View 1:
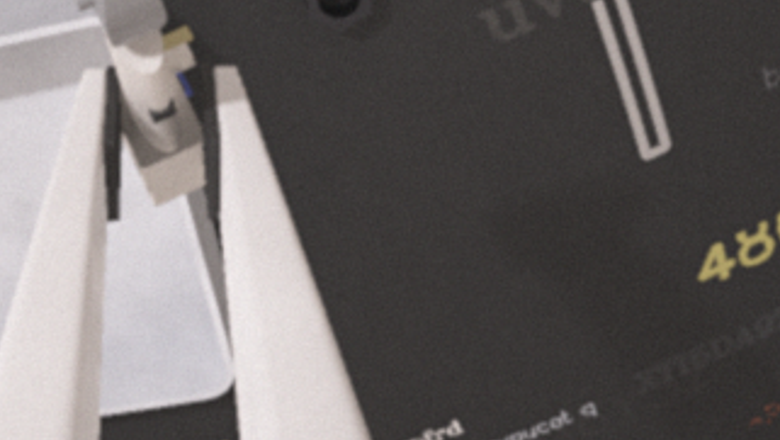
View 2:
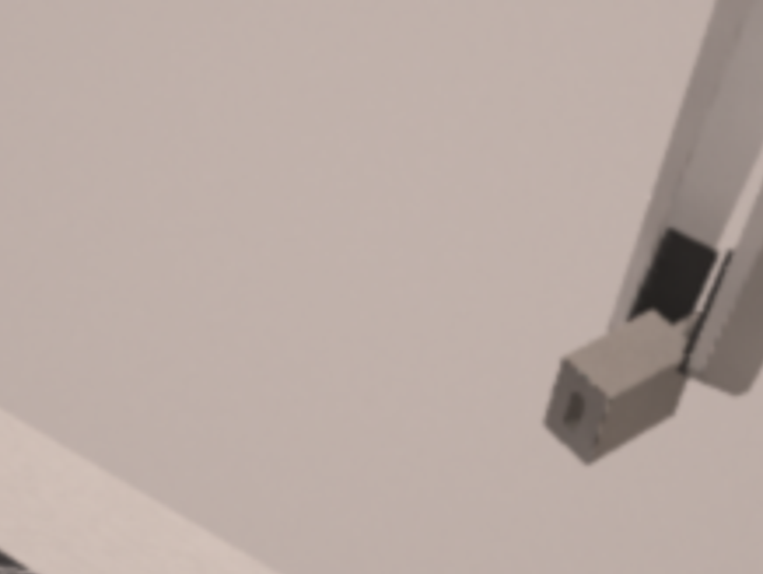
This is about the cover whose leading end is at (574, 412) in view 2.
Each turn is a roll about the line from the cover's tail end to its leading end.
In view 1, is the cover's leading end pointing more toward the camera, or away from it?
Away
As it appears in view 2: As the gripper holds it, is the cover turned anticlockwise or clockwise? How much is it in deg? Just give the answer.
23° clockwise
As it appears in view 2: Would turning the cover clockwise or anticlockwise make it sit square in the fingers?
Anticlockwise
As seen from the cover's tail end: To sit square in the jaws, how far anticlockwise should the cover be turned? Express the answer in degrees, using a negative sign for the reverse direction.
-23
